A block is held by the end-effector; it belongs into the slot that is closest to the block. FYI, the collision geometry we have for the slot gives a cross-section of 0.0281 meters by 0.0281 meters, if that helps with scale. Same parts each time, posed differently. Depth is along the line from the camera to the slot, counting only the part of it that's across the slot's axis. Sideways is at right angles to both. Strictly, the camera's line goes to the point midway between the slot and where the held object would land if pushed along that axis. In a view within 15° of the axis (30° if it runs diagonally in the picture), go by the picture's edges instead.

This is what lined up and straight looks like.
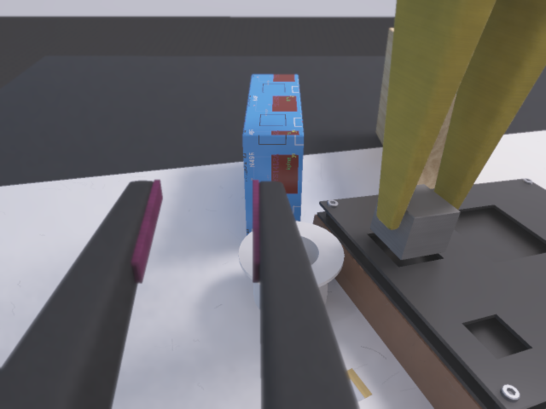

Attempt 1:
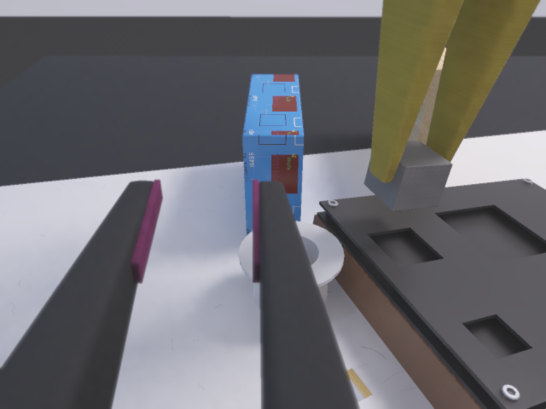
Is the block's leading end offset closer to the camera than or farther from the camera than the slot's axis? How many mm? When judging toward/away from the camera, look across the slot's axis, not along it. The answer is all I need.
farther, 10.0 mm
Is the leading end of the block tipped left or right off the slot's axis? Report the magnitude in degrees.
0°

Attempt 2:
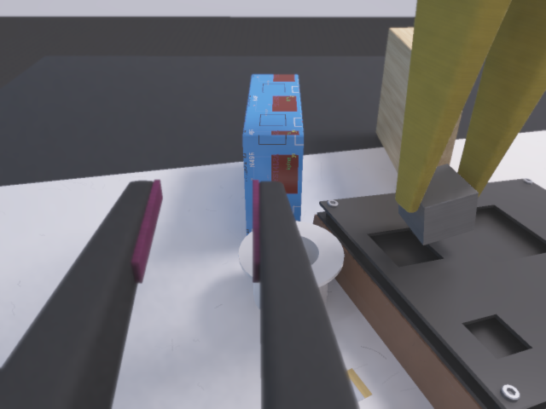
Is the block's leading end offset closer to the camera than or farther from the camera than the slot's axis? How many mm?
farther, 14.4 mm
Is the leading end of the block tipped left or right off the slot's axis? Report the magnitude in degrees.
right, 12°

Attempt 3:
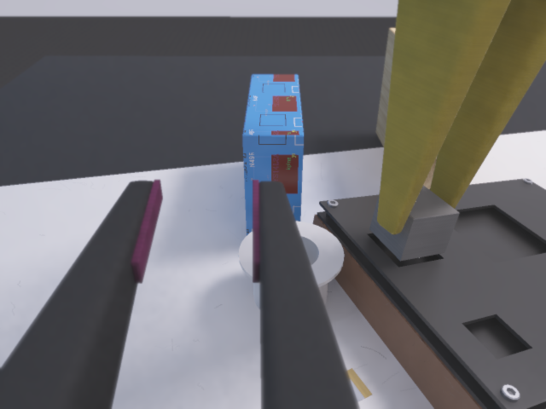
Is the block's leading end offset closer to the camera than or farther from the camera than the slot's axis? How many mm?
farther, 0.3 mm
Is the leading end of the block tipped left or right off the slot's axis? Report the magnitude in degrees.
0°

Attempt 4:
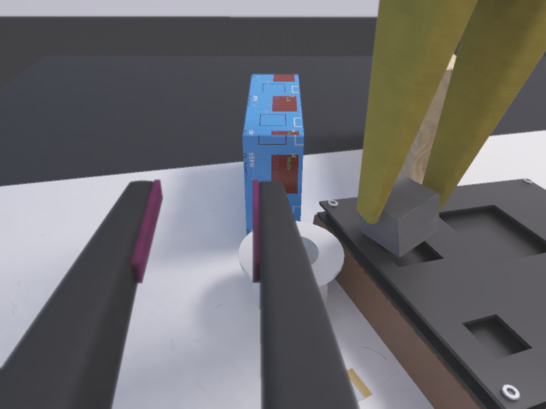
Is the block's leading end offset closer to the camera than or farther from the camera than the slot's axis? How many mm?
farther, 2.9 mm
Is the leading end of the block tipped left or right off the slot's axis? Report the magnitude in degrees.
right, 14°

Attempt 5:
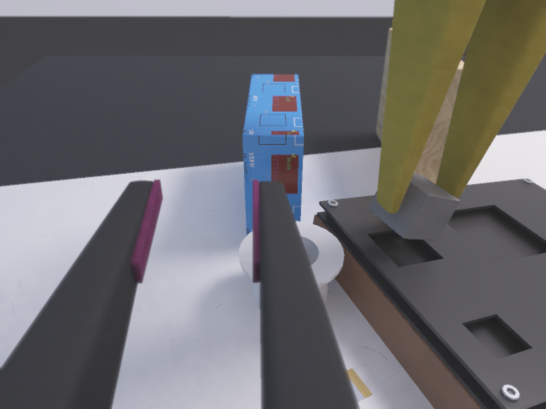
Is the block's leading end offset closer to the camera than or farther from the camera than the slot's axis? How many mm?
farther, 4.6 mm
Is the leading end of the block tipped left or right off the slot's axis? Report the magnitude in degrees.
left, 11°

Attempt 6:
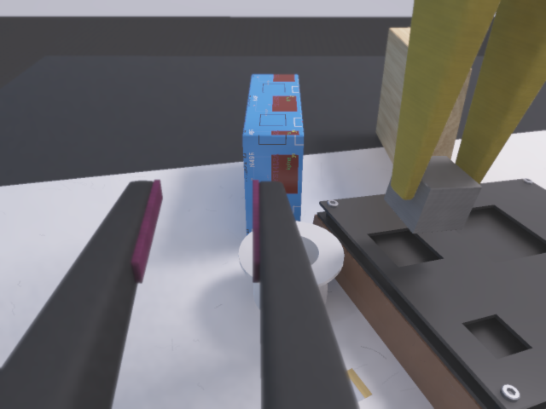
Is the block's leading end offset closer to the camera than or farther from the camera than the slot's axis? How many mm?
closer, 4.4 mm
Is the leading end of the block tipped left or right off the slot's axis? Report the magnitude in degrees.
left, 3°

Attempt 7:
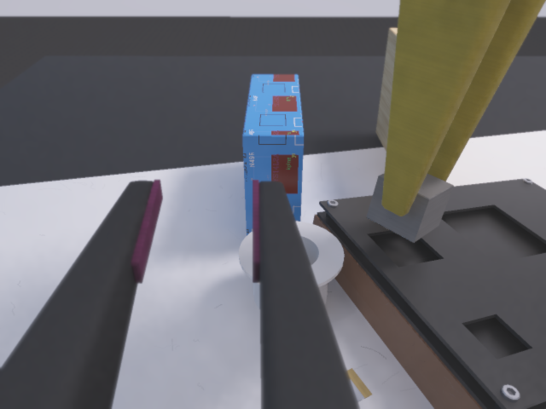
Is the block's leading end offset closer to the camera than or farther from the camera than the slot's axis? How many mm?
farther, 4.2 mm
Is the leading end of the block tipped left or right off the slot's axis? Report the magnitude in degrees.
left, 1°
